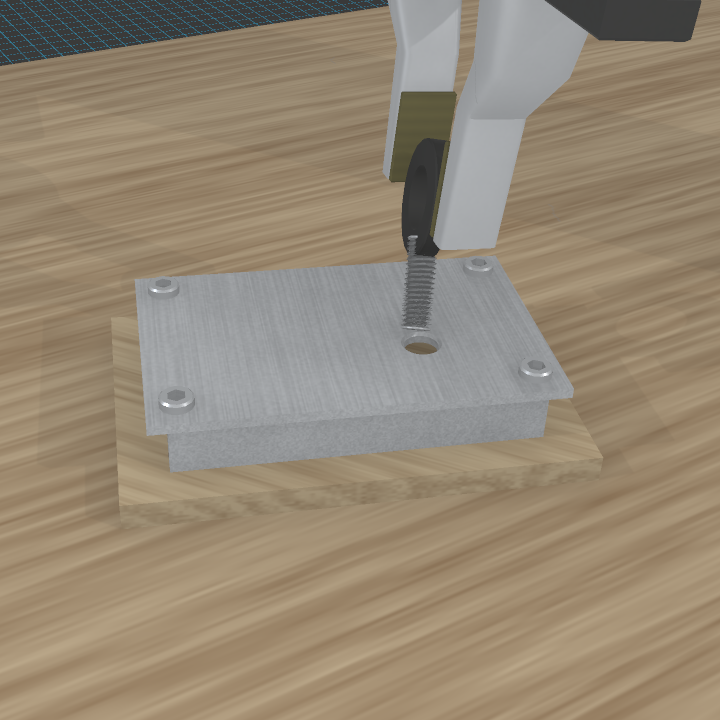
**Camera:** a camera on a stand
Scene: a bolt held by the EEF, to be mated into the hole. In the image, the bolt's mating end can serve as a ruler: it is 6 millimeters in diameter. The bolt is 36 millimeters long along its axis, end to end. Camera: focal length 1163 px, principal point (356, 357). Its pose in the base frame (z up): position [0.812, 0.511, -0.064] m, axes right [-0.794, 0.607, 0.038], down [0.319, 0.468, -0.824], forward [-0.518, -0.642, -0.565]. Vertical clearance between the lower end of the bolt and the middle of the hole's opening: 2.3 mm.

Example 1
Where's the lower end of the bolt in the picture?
(415, 329)
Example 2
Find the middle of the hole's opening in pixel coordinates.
(421, 342)
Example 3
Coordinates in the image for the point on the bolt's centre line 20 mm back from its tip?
(424, 223)
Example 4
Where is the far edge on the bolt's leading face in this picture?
(415, 330)
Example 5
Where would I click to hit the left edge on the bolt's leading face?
(400, 328)
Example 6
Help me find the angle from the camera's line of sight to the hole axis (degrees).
57
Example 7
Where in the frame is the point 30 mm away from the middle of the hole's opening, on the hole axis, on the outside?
(433, 199)
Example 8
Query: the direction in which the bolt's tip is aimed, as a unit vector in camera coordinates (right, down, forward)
[-0.09, 1.00, 0.00]
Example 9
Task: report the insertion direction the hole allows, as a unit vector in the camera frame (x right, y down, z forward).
[-0.04, 0.82, 0.57]
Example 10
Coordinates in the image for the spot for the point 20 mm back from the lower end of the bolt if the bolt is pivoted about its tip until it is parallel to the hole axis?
(422, 235)
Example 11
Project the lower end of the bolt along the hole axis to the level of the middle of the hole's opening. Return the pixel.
(414, 339)
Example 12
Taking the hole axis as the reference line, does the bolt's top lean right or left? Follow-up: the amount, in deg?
0 degrees
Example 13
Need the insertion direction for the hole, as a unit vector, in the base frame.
[0.00, 0.00, -1.00]
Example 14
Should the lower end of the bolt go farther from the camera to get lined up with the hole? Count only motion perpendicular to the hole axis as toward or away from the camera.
no
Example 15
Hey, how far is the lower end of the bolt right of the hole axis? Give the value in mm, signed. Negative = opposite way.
-1.3
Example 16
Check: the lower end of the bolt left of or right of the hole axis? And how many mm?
1.3 mm left
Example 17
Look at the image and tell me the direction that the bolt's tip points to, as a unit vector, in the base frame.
[0.39, 0.41, -0.82]
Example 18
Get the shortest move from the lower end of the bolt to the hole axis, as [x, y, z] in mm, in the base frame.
[-0.4, 1.5, 0.0]
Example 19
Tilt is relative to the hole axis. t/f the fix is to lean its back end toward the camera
true
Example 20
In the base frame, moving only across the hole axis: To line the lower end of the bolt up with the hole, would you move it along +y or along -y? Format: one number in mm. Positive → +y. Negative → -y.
1.5
